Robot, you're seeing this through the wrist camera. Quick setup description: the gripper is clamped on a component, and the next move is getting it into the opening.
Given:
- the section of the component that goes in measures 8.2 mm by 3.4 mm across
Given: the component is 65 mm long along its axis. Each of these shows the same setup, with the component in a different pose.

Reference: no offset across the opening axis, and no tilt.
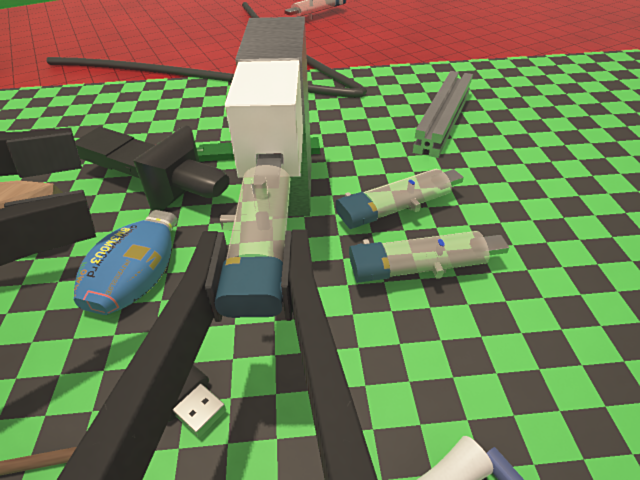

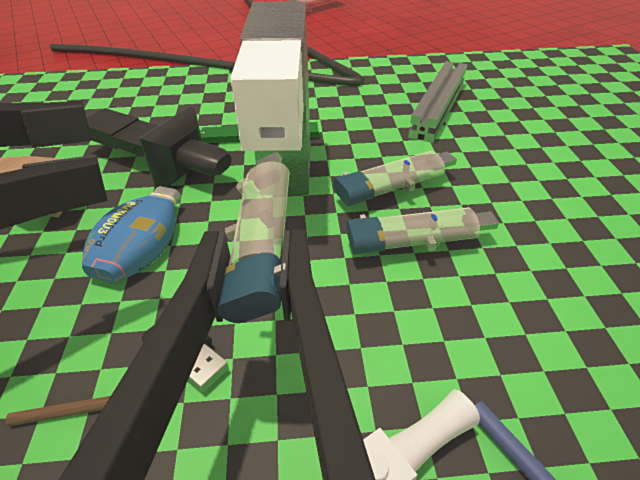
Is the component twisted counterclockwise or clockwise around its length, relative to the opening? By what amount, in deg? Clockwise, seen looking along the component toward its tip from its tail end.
counterclockwise, 28.4 deg

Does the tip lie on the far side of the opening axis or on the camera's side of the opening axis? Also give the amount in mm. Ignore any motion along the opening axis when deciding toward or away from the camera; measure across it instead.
far side, 1.3 mm

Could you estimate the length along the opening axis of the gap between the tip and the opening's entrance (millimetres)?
15.4 mm

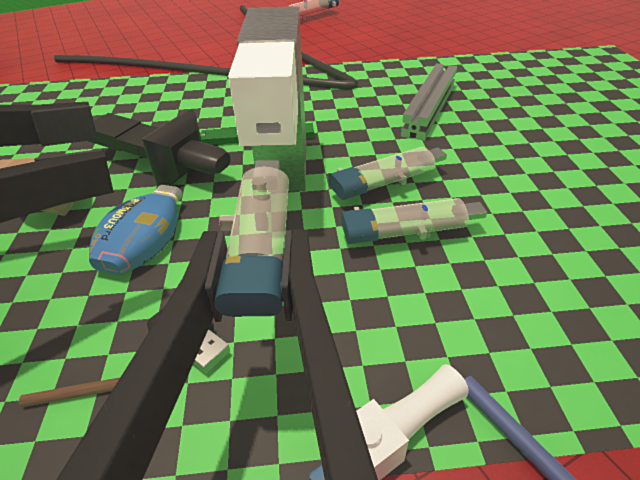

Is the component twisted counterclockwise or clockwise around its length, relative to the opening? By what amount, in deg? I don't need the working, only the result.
clockwise, 1.8 deg

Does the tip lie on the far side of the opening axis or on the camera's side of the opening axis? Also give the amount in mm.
far side, 0.1 mm

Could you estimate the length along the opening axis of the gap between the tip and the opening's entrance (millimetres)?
25.3 mm

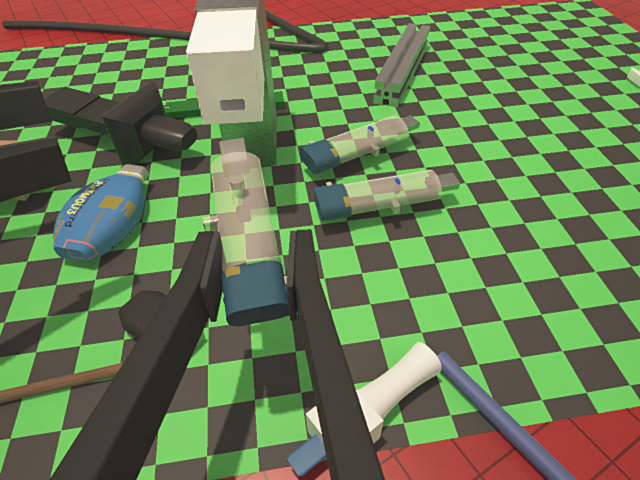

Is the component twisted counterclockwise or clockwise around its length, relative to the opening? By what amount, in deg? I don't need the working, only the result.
0.0 deg

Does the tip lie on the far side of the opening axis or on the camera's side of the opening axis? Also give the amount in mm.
camera's side, 1.7 mm

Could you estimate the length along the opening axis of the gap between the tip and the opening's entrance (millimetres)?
26.2 mm

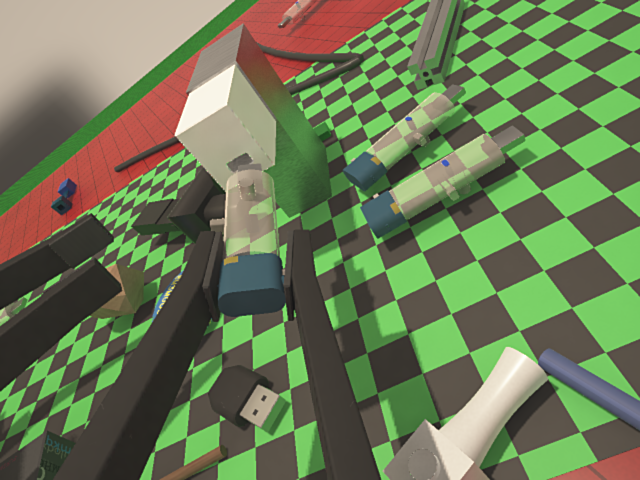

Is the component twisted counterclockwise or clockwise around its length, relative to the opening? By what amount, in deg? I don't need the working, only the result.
clockwise, 28.6 deg

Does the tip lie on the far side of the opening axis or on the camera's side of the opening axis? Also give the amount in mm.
camera's side, 3.3 mm

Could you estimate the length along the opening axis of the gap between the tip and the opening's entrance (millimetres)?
7.5 mm

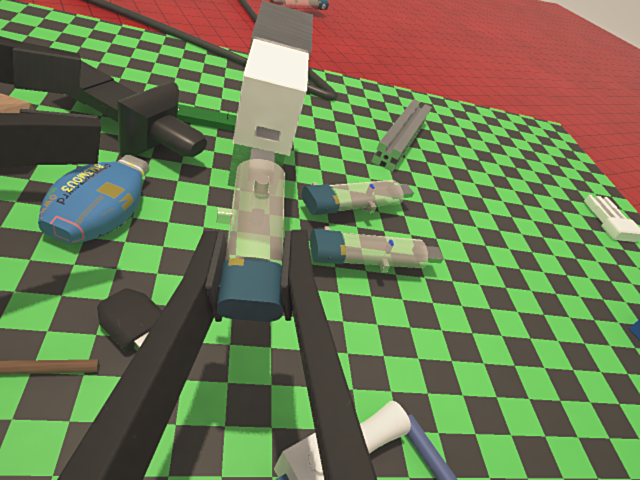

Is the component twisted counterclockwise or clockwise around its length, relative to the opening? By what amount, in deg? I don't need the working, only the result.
counterclockwise, 3.3 deg

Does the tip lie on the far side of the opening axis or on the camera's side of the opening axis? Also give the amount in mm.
camera's side, 4.8 mm

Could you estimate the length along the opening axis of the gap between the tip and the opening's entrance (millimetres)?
21.5 mm
